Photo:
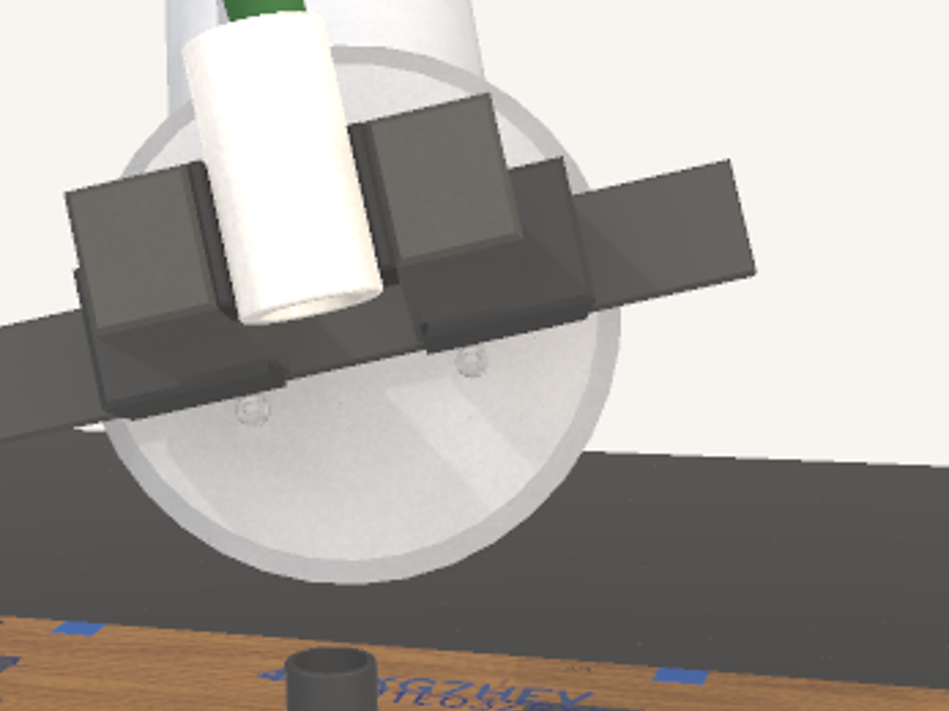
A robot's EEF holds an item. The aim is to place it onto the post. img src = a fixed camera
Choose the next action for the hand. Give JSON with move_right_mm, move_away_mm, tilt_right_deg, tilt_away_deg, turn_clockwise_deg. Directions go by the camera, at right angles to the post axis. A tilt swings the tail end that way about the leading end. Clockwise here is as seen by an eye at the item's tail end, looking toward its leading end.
{"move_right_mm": 0.6, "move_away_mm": -0.3, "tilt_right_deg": 10, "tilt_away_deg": -16, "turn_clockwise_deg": 0}
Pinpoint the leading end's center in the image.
(312,307)
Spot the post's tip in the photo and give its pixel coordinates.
(330,660)
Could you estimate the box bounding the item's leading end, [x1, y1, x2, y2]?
[241, 289, 383, 325]
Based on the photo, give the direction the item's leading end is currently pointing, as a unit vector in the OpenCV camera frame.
[0.21, 0.97, -0.09]
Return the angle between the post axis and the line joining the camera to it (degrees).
71.4°
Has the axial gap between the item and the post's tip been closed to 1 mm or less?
No
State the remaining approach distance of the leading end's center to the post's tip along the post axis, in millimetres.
40 mm
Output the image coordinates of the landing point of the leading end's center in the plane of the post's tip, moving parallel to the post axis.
(324,659)
